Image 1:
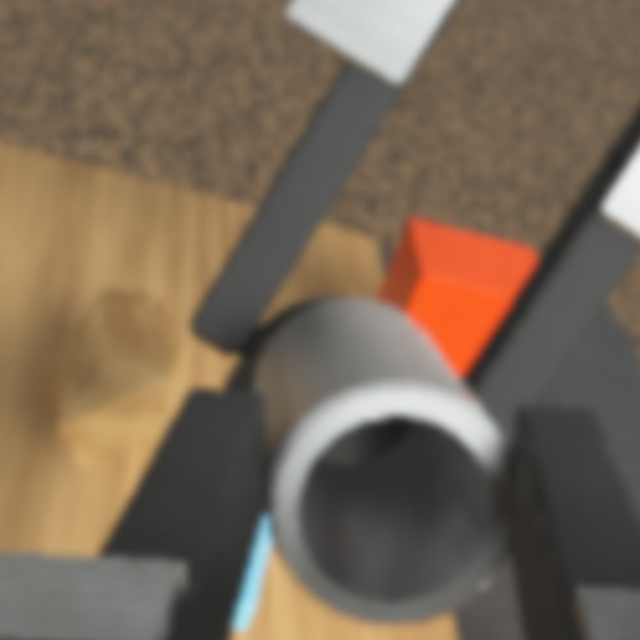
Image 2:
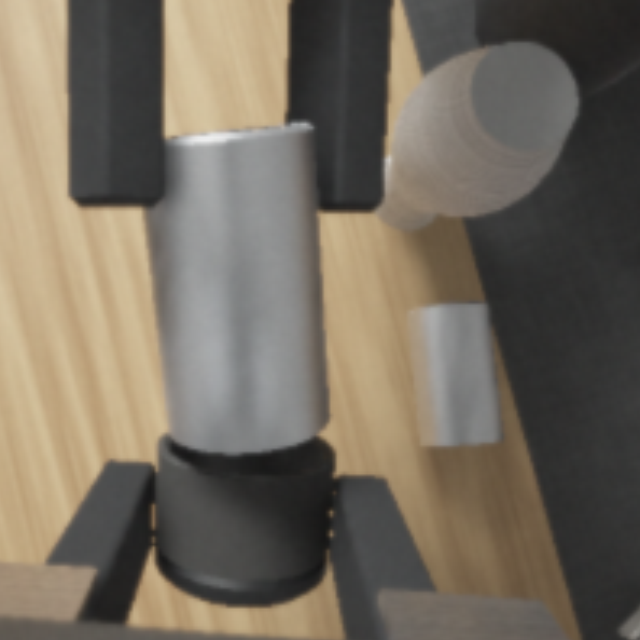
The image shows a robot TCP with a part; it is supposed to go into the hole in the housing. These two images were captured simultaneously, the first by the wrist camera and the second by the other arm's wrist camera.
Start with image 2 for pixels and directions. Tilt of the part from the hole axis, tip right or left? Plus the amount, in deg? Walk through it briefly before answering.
Tip at [248, 420]
30 mm back along its center line: [233, 251]
If it were straight, that would be at [258, 249]
The difference has a component of 24.1 px left
At about 6.0 px/mm, that's 24.1 / 6.0 = 4.0 mm
Its back end leans asin(4.0 / 30) = 8° that way, so its tip points right
Answer: right, 8 degrees
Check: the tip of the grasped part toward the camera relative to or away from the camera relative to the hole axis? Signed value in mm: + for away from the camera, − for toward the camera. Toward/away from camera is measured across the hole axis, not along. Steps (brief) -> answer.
Image 2: tip at [248, 420], hole at [246, 445]
Image 1: tip at [349, 392], hole at [321, 430]
Let g be the gap along the axis, d the offset away from image 2's camera, and s the offset to the right in image 2
s ≈ 0.2 mm
In image 2 it looks 4.4 mm out along the axis: 0.94 g + 0.33 d = 4.4
In image 1 it looks -6.5 mm out along the axis: 0.29 g + 0.91 d - 0.29 s = -6.5
Solving: g = 8.1 mm, d = -9.7 mm
Answer: -9.7
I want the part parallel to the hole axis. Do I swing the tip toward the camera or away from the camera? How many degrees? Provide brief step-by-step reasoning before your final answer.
If it were straight, the part would be seen about 73° from end-on
It's seen about 69° from end-on
Its back end leans 73 - 69 = 4° toward the camera, so its tip points away from the camera
Answer: toward, 4 degrees
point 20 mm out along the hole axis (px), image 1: [311, 471]
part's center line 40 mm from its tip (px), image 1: [384, 481]
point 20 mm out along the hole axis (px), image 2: [251, 342]
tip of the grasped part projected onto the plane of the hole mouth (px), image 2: [246, 462]
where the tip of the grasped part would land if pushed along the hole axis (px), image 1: [352, 379]
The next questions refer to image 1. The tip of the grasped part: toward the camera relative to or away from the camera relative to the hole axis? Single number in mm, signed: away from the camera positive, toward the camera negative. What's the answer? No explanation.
-9.1
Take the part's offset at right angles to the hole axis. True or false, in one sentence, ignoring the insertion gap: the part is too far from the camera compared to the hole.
False, it is not too far from the camera.
